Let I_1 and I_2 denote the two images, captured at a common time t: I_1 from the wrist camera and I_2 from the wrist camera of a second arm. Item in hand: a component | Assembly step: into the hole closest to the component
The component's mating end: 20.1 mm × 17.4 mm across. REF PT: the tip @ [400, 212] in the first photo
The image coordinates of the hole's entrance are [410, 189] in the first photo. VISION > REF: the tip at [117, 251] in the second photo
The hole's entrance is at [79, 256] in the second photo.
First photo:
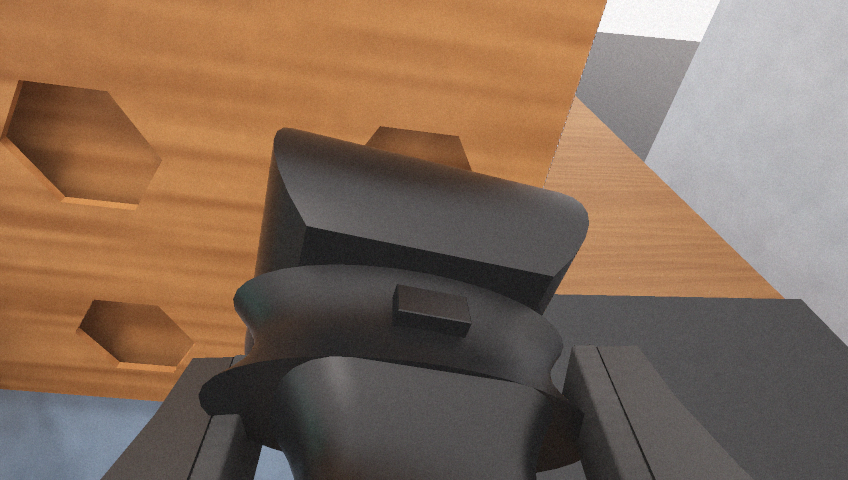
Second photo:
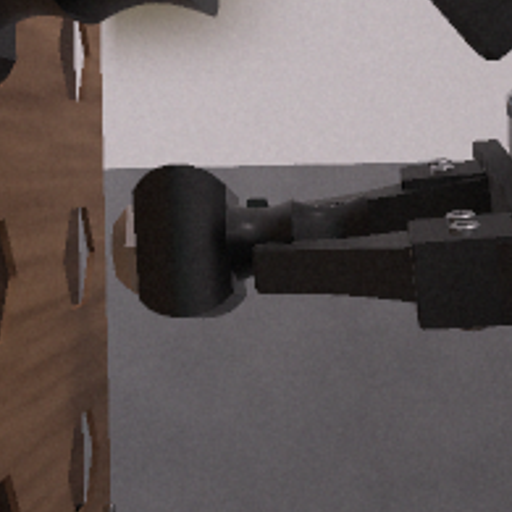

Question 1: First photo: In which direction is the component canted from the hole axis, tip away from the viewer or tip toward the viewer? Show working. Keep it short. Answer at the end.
If it were straight, the component would be seen about 35° from end-on
It's seen about 31° from end-on
Its back end leans 35 - 31 = 4° toward the viewer, so its tip points away from the viewer
Answer: Away
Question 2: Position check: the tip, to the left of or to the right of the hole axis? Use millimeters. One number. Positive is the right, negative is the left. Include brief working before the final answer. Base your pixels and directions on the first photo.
Tip at [400, 212], hole at [410, 189]
Gap along the axis ≈ 8.4 mm
Pushed straight in, it lands at [401, 181]
Its miss has a component of 9.1 px to the left
Scale that way ≈ 6.34 px/mm
Offset = 9.1 / 6.34 = 1.4 mm
Answer: -1.4
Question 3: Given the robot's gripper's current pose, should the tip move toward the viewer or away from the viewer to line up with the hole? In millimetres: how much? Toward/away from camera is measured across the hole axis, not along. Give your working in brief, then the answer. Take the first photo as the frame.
The first photo: tip at [400, 212], hole at [410, 189]
The second photo: tip at [117, 251], hole at [79, 256]
Let g be the gap along the axis, d the offset away from the first photo's camera, and s the offset to the right in the first photo
s ≈ -1.4 mm
In the first photo it looks 3.3 mm out along the axis: 0.53 g + 0.85 d + 0.01 s = 3.3
In the second photo it looks 7.6 mm out along the axis: 0.96 g + 0.05 d + 0.27 s = 7.6
Solving: g = 8.4 mm, d = -1.3 mm
Answer: Away, 1.3 mm
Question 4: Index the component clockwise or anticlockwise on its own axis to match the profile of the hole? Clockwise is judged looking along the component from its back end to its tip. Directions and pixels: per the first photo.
Anticlockwise
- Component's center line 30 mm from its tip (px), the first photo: [410, 372]
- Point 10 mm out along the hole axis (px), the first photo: [410, 226]
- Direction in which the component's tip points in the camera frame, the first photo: [-0.06, -0.56, 0.82]
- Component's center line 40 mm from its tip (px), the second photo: [318, 236]
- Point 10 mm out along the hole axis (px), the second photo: [127, 257]
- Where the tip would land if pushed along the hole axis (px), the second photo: [77, 251]
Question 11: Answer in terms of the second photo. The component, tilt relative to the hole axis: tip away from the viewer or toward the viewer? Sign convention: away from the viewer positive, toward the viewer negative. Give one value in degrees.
-2
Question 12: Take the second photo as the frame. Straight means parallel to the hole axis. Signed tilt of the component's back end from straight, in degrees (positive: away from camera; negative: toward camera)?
+2°
